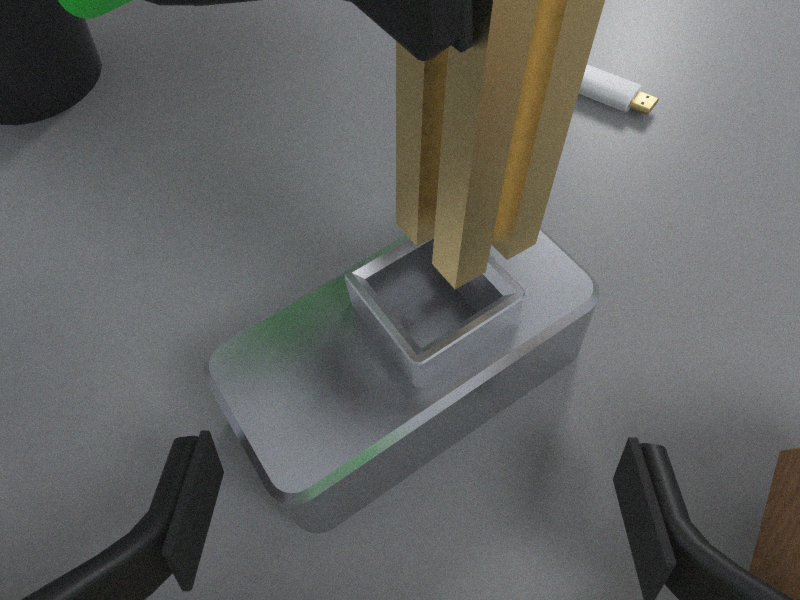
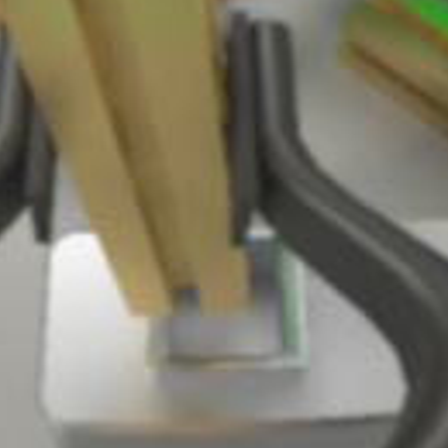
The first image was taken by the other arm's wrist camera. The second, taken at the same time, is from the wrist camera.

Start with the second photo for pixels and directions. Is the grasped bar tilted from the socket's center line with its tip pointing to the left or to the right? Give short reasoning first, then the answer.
Tip at [188, 262]
50 mm back along its center line: [151, 121]
If it were straight, that would be at [185, 121]
The difference has a component of 33.3 px to the left
At about 7.42 px/mm, that's 33.3 / 7.42 = 4.5 mm
Its tail end leans asin(4.5 / 50) = 5° that way, so its tip points to the right
=> right
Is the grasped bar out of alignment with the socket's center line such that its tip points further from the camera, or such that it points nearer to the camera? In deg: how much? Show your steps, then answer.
If it were straight, the grasped bar would be seen about 23° from end-on
It's seen about 23° from end-on
Its tail end leans 23 - 23 = 0°
=> 0°
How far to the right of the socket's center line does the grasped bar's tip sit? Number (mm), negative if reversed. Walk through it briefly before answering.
Tip at [188, 262], socket at [227, 298]
Gap along the axis ≈ 13.7 mm
Pushed straight in, it lands at [189, 289]
Its miss has a component of 38.4 px to the left
Scale that way ≈ 5.41 px/mm
Offset = 38.4 / 5.41 = 7.1 mm
=> -7.1
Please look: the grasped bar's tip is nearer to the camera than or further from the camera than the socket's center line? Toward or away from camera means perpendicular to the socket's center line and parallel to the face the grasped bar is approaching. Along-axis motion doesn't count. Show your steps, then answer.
The second photo: tip at [188, 262], socket at [227, 298]
The first photo: tip at [465, 233], socket at [432, 282]
Let g be the gap along the axis, d the offset away from the second photo's camera, and s the offset to the right in the second photo
s ≈ -7.1 mm
In the second photo it looks 6.1 mm out along the axis: 0.35 g + 0.93 d + 0.05 s = 6.1
In the first photo it looks 9.5 mm out along the axis: 0.55 g - 0.71 d - 0.43 s = 9.5
Solving: g = 13.9 mm, d = 1.7 mm
=> further
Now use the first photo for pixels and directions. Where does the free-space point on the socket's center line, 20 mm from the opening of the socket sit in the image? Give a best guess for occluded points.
[429, 224]
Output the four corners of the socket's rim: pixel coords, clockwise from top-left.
[363, 274], [443, 227], [503, 290], [420, 344]
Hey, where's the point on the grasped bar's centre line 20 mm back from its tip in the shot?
[475, 157]
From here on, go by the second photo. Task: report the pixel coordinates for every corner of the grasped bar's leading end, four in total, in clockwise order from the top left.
[133, 215], [244, 208], [248, 311], [130, 316]
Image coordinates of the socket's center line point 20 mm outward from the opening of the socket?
[230, 257]
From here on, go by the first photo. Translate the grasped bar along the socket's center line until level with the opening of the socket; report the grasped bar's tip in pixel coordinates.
[463, 272]
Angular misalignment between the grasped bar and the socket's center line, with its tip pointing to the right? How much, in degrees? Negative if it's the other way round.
-4
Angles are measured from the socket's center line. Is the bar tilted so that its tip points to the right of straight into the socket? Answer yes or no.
no
